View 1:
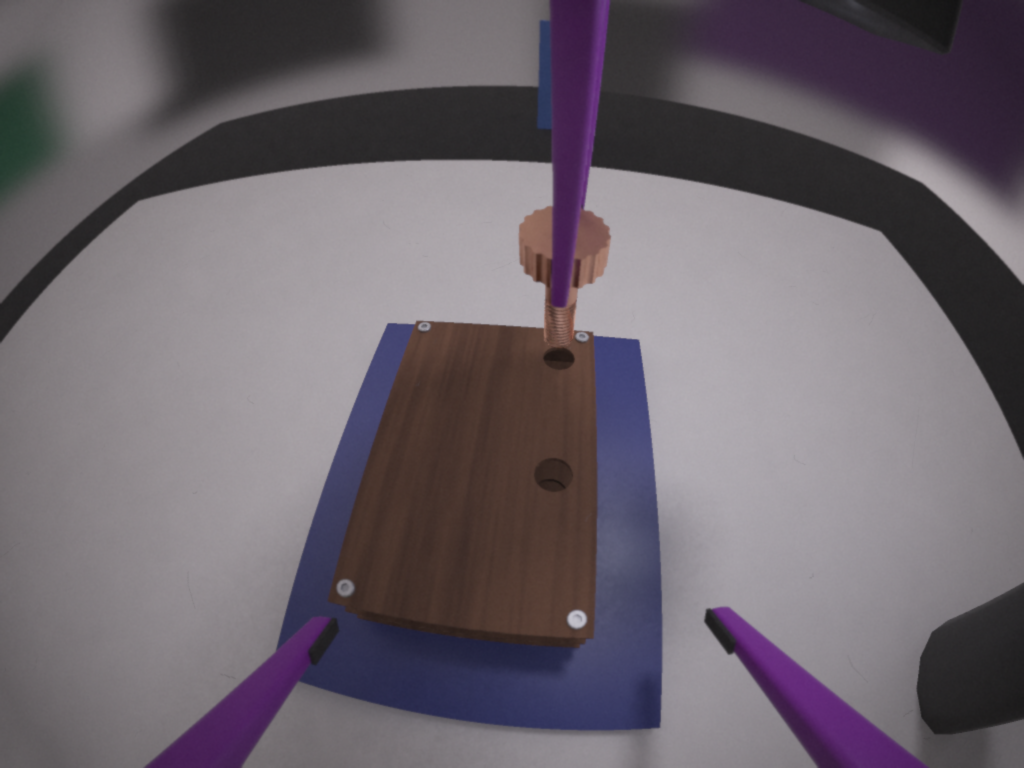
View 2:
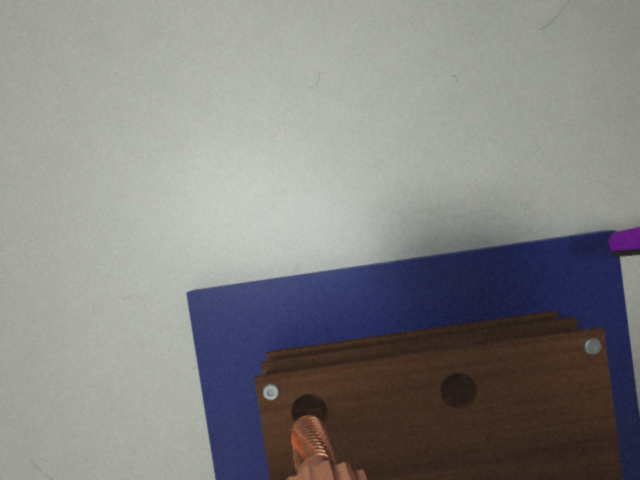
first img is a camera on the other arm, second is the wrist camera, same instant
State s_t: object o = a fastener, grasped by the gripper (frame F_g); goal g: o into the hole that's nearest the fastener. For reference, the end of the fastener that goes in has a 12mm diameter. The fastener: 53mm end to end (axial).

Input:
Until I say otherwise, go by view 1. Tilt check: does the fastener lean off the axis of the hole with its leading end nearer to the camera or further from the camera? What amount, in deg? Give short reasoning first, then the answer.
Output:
If it were straight, the fastener would be seen about 47° from end-on
It's seen about 39° from end-on
Its back end leans 47 - 39 = 8° nearer to the camera, so its leading end points further from the camera
Final answer: Further, 8 deg
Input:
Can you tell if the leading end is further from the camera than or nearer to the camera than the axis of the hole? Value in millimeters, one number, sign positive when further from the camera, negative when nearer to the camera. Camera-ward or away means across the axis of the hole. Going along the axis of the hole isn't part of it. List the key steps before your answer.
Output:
View 1: leading end at (558, 337), hole at (558, 358)
View 2: leading end at (308, 431), hole at (309, 411)
Let g be the gap along the axis, d the offset away from view 1's camera, and s the offset to the right in view 1
s ≈ -1.1 mm
In view 1 it looks 8.3 mm out along the axis: 0.69 g + 0.72 d = 8.3
In view 2 it looks 0.1 mm across the axis (right is positive): -0.99 d - 0.17 s = 0.1
Solving: g = 11.9 mm, d = 0.1 mm
Final answer: 0.1
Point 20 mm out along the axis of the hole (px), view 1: (562, 322)
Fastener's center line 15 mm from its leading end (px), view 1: (560, 312)
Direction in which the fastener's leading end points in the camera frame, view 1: [0.04, 0.53, 0.84]
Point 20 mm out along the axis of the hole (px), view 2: (307, 440)
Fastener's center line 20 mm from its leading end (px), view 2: (315, 466)
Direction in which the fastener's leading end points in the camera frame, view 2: [-0.14, -0.04, 0.99]
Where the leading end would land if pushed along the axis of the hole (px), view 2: (309, 414)
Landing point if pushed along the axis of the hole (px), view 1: (556, 357)
